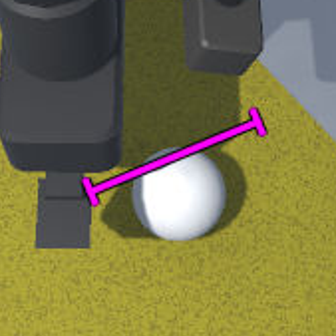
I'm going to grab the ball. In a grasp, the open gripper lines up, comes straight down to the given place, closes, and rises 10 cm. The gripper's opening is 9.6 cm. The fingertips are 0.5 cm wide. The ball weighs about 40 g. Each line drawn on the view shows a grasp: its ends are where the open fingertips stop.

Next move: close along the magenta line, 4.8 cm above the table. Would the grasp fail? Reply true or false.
true
